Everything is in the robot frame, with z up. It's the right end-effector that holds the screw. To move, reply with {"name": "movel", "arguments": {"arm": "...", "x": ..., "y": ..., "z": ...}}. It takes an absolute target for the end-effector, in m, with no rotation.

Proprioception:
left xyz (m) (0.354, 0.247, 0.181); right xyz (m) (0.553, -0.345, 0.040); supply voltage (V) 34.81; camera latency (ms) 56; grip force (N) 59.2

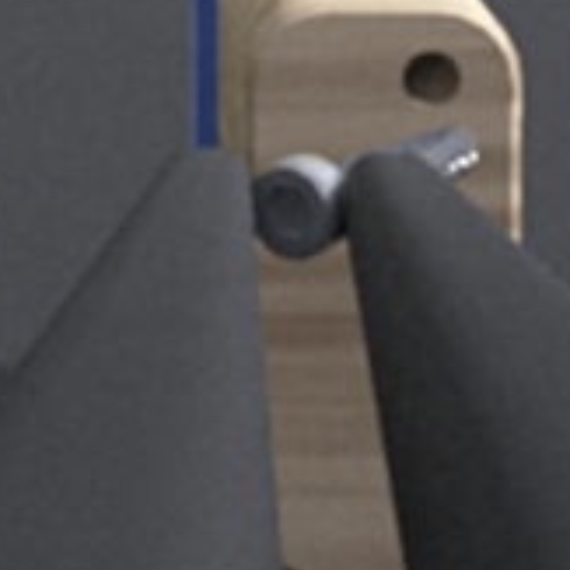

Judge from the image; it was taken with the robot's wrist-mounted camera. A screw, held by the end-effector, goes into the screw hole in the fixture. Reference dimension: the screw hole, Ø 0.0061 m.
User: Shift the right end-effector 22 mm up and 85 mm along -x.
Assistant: {"name": "movel", "arguments": {"arm": "right", "x": 0.468, "y": -0.345, "z": 0.062}}
